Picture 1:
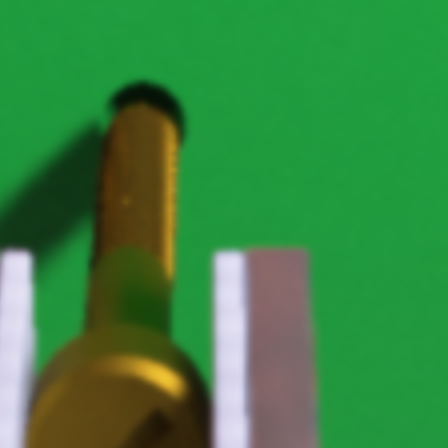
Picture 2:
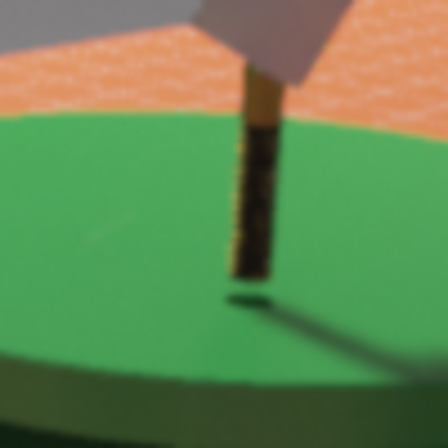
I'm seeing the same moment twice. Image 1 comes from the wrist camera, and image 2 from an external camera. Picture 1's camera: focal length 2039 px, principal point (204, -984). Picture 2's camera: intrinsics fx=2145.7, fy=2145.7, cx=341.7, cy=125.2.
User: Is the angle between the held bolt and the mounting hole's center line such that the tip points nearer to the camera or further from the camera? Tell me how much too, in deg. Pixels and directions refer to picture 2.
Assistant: 0°
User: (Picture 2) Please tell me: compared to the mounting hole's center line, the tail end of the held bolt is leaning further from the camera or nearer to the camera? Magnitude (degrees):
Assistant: 0°
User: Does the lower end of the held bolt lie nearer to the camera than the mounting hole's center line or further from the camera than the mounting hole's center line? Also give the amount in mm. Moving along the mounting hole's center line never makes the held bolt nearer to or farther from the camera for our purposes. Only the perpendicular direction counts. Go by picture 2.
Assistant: Nearer, 0.1 mm
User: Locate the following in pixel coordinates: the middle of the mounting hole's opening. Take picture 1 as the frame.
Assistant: (143, 125)
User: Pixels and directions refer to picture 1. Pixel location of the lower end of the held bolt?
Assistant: (139, 143)
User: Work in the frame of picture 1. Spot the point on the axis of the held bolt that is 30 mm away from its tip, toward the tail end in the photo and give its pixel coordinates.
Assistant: (120, 418)
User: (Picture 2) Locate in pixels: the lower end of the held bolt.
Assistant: (250, 277)
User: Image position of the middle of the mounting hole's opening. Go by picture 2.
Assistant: (249, 300)
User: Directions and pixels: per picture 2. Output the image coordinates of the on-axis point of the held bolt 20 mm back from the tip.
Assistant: (262, 102)
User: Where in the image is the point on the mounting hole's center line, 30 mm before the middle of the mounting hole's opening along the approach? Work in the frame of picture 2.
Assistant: (268, 36)
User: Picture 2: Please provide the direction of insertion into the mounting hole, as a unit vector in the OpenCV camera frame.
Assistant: [-0.08, 0.97, 0.23]
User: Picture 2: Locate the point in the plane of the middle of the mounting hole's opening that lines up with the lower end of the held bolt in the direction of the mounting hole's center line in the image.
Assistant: (248, 301)
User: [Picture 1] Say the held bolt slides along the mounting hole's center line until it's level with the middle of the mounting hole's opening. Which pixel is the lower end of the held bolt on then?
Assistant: (141, 124)
